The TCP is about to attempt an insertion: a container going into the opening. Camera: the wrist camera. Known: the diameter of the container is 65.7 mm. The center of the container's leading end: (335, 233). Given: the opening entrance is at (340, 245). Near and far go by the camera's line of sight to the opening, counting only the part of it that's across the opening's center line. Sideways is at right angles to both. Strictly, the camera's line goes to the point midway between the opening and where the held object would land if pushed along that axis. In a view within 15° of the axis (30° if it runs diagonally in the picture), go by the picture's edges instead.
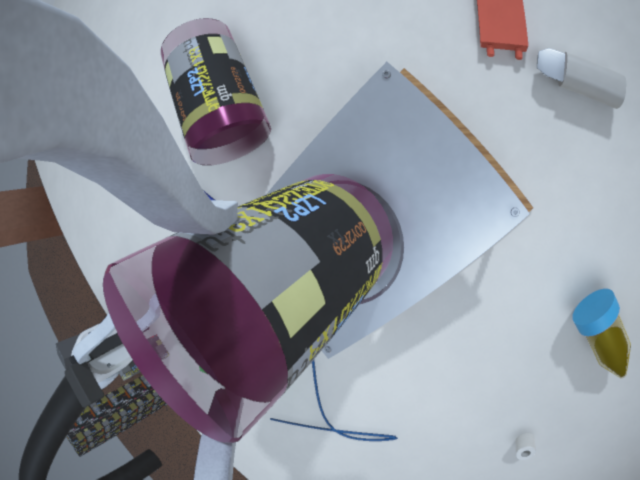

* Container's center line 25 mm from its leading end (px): (310, 252)
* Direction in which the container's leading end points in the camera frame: [0.52, -0.35, 0.78]
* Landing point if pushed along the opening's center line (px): (341, 231)
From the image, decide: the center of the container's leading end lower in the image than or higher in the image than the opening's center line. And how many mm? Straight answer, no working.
Higher, 7 mm
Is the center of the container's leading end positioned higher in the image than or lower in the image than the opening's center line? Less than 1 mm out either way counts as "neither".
Higher
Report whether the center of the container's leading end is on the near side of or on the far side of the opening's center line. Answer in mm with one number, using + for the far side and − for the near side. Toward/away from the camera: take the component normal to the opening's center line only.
-4
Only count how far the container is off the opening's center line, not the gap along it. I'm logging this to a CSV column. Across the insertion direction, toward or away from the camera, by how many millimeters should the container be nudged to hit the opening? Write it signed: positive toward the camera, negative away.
-4
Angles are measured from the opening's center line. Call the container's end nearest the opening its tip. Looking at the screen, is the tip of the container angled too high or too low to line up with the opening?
Too high
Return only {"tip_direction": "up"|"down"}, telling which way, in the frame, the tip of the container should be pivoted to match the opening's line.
{"tip_direction": "down"}
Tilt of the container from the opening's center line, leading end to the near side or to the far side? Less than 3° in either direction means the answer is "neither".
Near side
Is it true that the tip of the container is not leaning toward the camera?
No
